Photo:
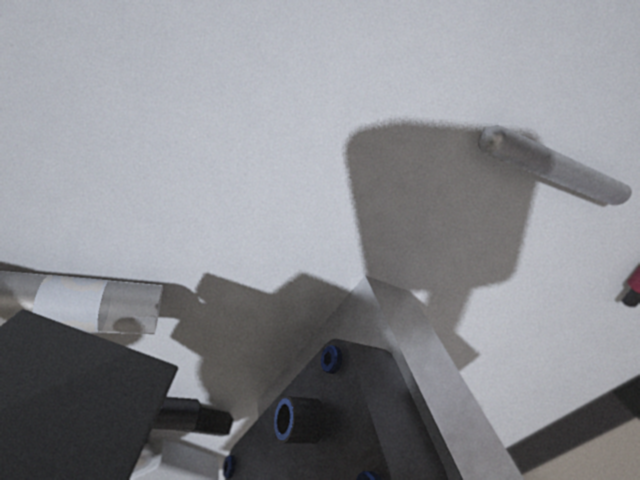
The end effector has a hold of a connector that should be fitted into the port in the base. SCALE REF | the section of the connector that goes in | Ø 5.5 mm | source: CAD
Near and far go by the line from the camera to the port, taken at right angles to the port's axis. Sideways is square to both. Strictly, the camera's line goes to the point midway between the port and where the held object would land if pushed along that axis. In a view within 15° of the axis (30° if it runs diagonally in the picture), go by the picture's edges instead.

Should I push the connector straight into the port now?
Yes. It's lined up and straight, so guide it straight in.

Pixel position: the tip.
(198, 414)

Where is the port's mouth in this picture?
(283, 418)

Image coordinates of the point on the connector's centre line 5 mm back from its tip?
(171, 413)

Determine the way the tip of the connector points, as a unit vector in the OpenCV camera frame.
[0.82, 0.30, 0.49]

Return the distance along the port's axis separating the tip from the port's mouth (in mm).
18.9 mm

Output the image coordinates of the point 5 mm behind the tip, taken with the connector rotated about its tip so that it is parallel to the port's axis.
(171, 413)

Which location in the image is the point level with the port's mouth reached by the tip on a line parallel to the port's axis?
(283, 419)
